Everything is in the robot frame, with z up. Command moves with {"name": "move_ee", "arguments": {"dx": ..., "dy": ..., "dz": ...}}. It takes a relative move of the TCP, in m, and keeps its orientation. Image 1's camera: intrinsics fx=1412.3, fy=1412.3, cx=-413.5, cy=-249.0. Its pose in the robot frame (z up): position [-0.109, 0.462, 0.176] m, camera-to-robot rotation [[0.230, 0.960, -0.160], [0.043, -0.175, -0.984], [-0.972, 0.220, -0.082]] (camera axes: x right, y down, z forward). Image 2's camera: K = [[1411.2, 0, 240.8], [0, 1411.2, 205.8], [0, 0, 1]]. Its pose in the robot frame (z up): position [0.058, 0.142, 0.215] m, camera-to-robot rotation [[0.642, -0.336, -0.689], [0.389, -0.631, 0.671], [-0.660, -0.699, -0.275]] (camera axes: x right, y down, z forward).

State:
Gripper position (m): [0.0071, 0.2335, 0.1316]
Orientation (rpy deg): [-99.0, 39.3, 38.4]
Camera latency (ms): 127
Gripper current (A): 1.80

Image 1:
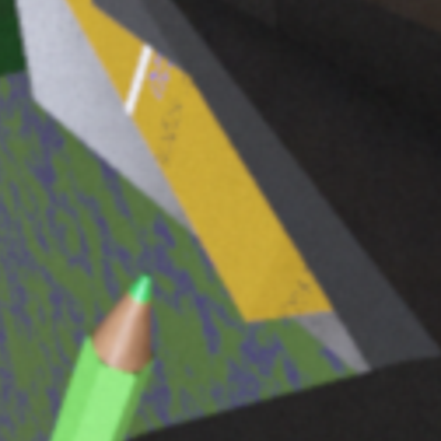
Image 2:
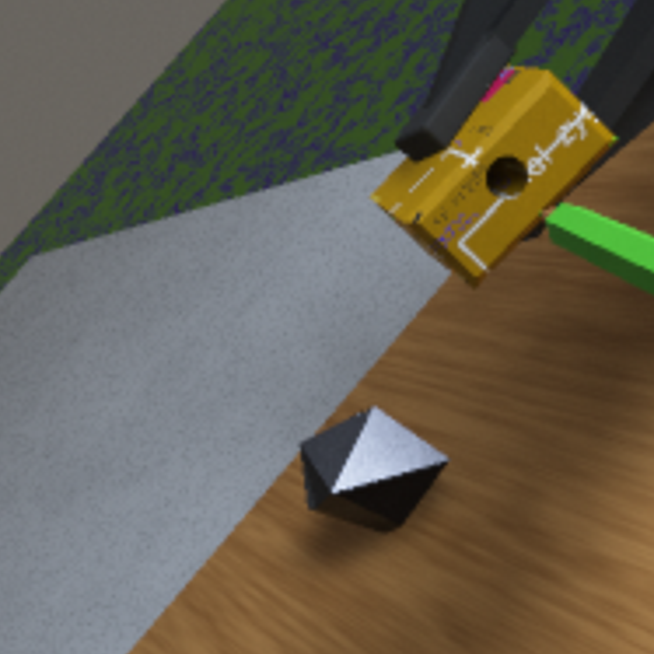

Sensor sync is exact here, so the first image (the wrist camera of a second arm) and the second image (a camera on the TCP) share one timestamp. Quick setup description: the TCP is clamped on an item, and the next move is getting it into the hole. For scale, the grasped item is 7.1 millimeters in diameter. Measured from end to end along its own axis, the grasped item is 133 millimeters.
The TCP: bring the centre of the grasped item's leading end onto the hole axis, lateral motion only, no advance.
{"name": "move_ee", "arguments": {"dx": 0.0020, "dy": 0.0021, "dz": 0.0011}}

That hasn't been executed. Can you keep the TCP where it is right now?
{"name": "move_ee", "arguments": {"dx": 0.0000, "dy": 0.0000, "dz": 0.0000}}
